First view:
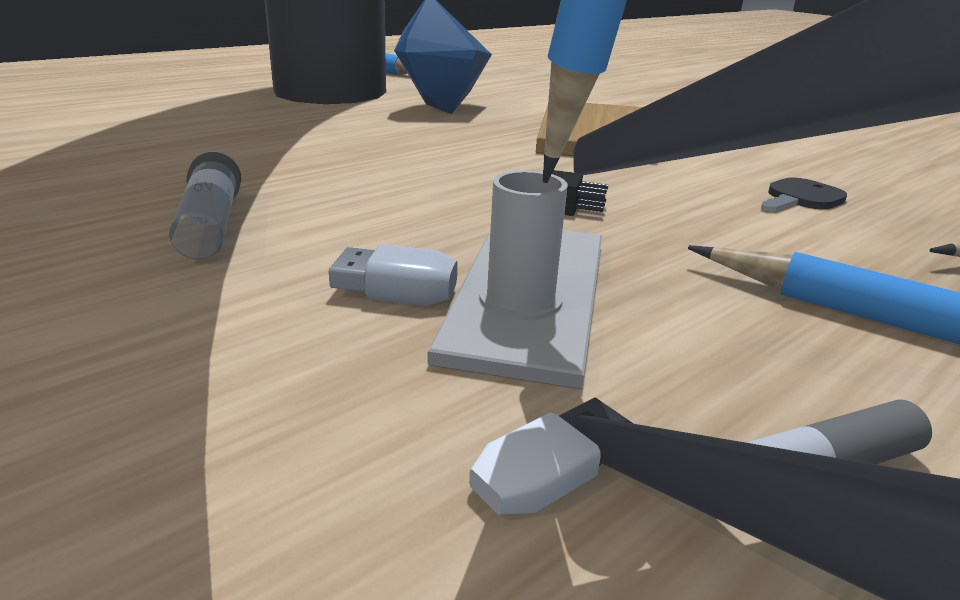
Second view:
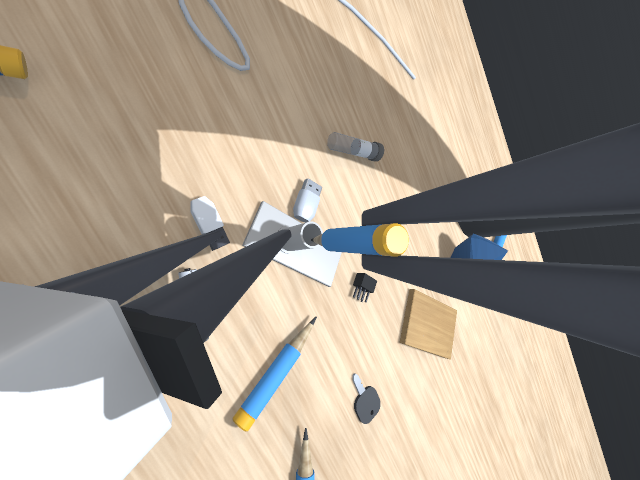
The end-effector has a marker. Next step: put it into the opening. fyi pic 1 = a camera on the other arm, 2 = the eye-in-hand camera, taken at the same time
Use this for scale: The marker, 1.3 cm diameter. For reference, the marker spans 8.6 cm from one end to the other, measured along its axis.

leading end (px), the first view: (545, 181)
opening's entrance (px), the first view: (530, 182)
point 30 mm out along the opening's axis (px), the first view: (540, 52)
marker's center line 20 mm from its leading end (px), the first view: (566, 103)
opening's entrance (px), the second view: (312, 234)
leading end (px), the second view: (311, 239)
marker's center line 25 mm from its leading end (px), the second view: (328, 239)
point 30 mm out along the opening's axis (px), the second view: (340, 229)
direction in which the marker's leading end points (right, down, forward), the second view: [-0.41, 0.00, 0.91]
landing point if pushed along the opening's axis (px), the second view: (311, 240)
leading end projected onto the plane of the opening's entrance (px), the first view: (545, 182)

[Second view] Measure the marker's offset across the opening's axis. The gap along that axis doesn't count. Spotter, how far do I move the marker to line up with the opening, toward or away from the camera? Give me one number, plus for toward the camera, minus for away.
-1.4 mm

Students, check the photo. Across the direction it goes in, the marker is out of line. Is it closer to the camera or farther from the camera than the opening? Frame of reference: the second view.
Closer

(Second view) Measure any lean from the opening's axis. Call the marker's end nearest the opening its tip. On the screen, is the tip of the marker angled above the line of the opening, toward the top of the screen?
Yes

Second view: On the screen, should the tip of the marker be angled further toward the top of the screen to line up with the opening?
No

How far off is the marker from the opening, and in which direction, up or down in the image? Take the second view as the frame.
3.3 mm down

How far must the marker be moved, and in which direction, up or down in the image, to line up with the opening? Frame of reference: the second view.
3.3 mm up

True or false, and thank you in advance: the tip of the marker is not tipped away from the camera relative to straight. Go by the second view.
False

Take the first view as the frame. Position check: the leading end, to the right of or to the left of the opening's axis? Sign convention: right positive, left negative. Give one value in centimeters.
0.36

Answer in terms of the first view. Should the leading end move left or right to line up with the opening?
left
